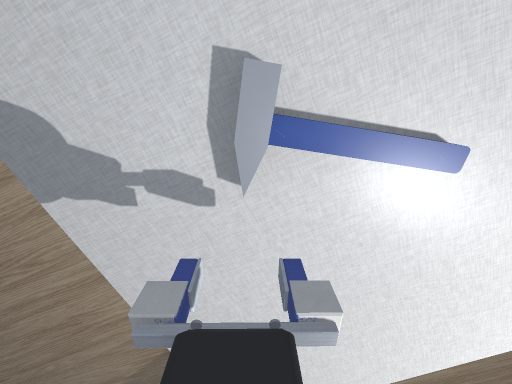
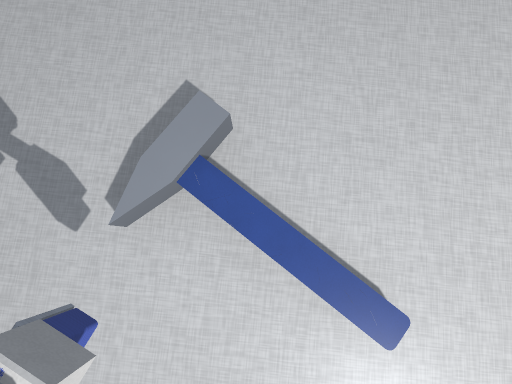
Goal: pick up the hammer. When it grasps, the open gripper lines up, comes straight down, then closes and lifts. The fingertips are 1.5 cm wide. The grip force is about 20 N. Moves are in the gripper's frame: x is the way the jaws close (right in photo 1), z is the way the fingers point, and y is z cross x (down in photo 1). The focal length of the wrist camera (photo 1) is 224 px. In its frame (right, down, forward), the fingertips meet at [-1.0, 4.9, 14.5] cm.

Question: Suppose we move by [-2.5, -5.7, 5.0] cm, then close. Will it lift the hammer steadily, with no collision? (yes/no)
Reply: no
